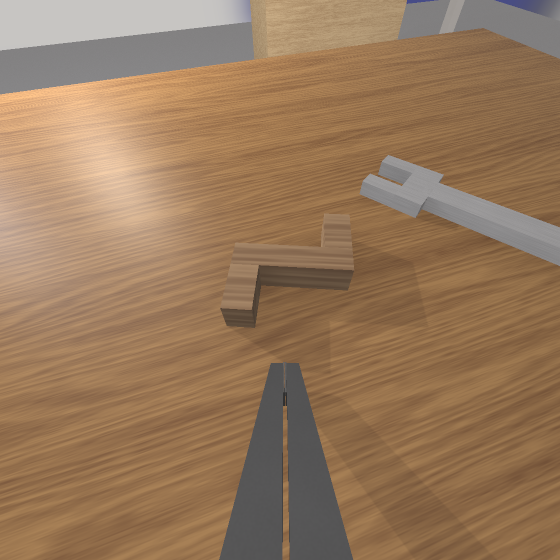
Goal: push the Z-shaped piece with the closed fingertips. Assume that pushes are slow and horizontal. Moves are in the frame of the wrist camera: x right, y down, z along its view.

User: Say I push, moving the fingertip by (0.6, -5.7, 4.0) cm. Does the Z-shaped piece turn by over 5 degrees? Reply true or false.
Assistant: false

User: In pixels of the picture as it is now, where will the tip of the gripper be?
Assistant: (292, 258)

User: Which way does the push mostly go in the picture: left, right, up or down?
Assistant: up

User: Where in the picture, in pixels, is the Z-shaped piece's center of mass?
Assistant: (292, 266)

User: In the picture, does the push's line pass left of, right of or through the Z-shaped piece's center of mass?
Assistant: Through it

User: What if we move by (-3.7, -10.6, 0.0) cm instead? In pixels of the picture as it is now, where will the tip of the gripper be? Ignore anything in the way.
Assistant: (210, 151)

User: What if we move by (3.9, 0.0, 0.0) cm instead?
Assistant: (363, 367)
